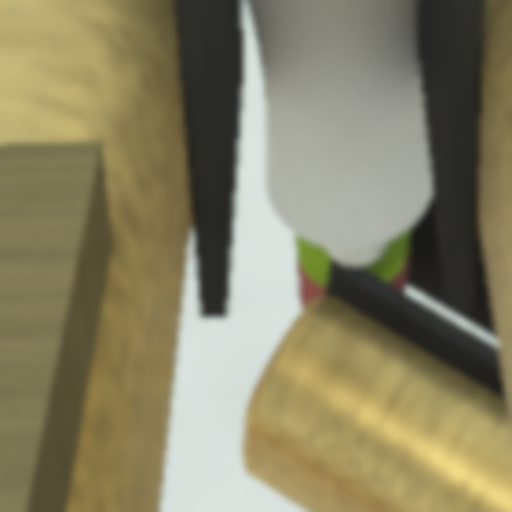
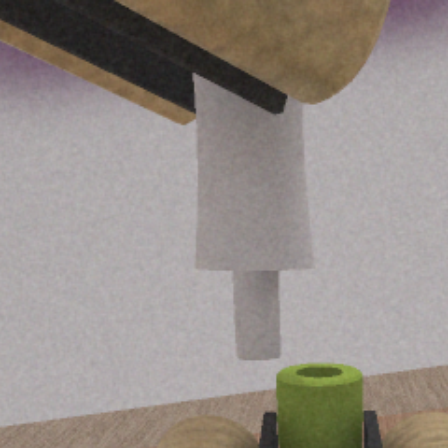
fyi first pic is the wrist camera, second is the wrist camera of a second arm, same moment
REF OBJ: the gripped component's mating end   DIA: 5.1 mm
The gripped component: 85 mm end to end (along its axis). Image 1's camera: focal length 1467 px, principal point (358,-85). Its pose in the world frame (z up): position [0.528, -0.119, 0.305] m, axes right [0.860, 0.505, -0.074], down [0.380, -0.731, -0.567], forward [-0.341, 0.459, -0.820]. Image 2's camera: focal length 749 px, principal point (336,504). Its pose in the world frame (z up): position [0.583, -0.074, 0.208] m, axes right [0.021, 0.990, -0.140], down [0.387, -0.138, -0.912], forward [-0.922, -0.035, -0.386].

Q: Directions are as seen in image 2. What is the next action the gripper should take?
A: Swing the gripped component's back end 3.4 degrees nearer to the camera, pivoting on its tip. Shift the gripped component 7 mm to the right and 4 mm further from the camera. Then slide it straight in.
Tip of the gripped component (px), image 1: (356,239)
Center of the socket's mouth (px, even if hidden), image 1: (351,170)
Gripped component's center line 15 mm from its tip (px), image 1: (346,134)
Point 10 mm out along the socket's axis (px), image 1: (350,106)
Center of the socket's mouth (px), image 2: (319,371)
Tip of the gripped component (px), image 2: (258,357)
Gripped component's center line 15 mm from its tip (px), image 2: (253,216)
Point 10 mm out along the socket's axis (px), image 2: (317,286)
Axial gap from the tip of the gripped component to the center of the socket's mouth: 3 mm
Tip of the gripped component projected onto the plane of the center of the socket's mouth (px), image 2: (259,381)
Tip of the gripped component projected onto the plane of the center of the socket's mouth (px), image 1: (356,256)
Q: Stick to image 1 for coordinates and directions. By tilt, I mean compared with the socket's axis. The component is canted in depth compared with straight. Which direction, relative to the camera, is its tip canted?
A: Toward the camera
